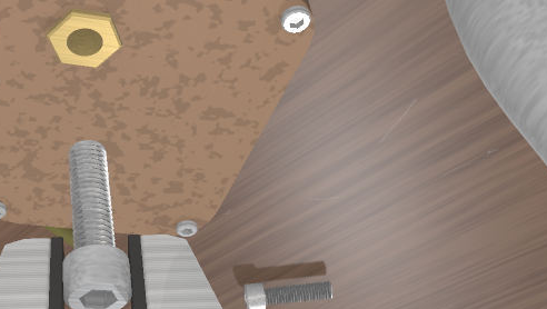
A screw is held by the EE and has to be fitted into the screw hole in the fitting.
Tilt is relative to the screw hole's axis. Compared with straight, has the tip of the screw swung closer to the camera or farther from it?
farther
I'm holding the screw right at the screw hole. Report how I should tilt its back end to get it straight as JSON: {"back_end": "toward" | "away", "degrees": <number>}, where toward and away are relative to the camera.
{"back_end": "away", "degrees": 2.9}
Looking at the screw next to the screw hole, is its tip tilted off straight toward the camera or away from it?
Its tip is tilted off away from the camera.
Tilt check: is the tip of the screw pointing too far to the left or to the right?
left
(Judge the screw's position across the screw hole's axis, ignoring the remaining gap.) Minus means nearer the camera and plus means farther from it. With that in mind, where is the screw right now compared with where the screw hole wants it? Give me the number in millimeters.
-1.2 mm
